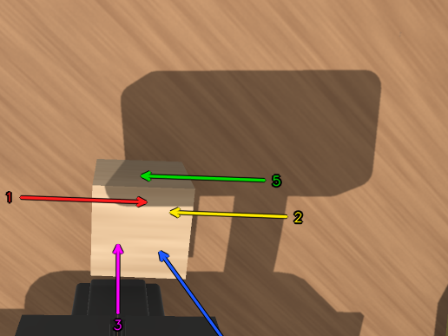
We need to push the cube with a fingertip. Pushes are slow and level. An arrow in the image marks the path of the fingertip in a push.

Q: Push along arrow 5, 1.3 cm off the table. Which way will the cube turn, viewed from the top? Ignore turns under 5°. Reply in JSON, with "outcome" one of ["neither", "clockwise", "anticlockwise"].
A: {"outcome": "anticlockwise"}
